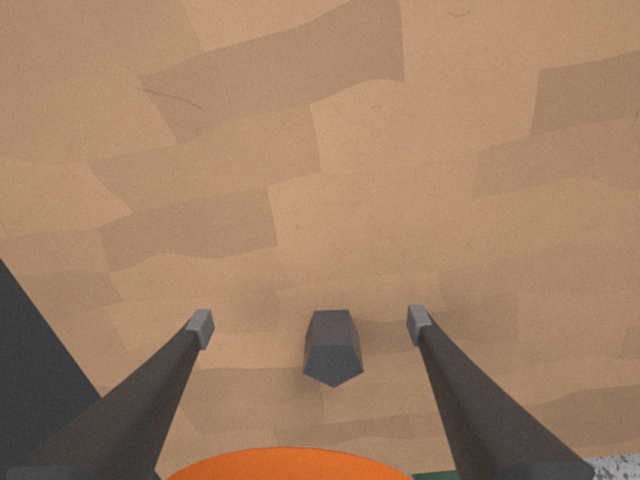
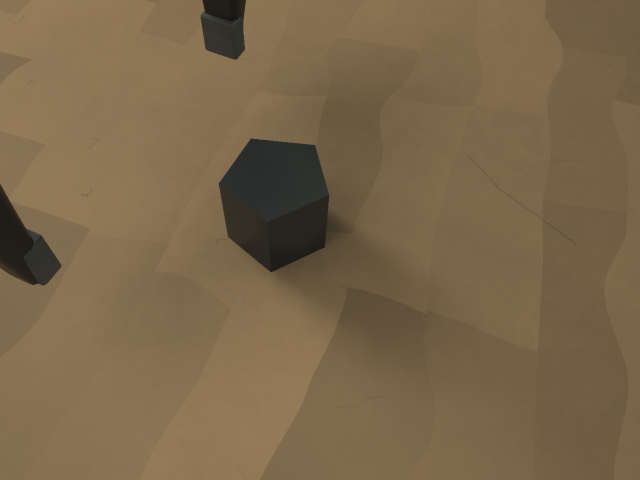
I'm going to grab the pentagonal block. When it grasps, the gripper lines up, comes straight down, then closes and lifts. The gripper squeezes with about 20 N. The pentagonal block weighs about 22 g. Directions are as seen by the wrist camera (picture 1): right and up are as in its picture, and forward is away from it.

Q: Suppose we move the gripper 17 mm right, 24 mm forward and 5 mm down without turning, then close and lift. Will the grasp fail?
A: Yes.

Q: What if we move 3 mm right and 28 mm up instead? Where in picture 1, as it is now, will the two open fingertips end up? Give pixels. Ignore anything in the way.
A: (218, 261) and (412, 256)

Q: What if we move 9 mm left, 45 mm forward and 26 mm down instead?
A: (222, 341) and (371, 338)

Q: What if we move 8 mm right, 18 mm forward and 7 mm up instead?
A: (238, 298) and (411, 294)

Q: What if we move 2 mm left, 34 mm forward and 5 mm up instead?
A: (229, 295) and (387, 292)

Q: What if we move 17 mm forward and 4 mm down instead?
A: (224, 318) and (397, 314)

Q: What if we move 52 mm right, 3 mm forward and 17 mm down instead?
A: (319, 351) and (510, 348)

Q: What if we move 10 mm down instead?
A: (213, 339) and (406, 336)

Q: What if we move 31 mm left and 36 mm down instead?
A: (150, 391) and (343, 389)
